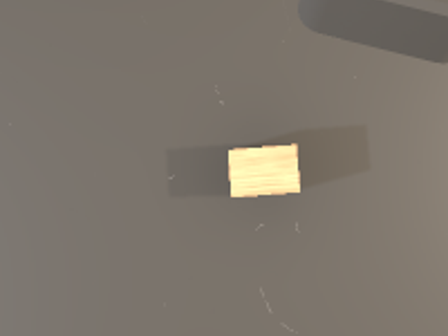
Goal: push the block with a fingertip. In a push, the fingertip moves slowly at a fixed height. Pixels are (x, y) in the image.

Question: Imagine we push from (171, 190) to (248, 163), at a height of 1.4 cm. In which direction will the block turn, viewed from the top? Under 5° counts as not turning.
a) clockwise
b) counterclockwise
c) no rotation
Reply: a
